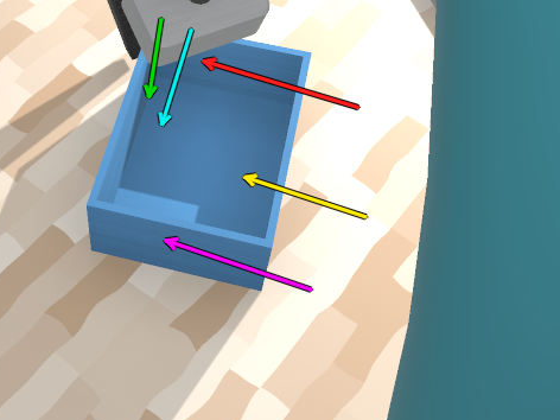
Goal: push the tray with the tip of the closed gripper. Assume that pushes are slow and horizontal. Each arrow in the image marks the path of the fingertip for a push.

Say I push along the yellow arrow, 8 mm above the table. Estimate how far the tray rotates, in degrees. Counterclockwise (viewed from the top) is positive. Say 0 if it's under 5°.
0
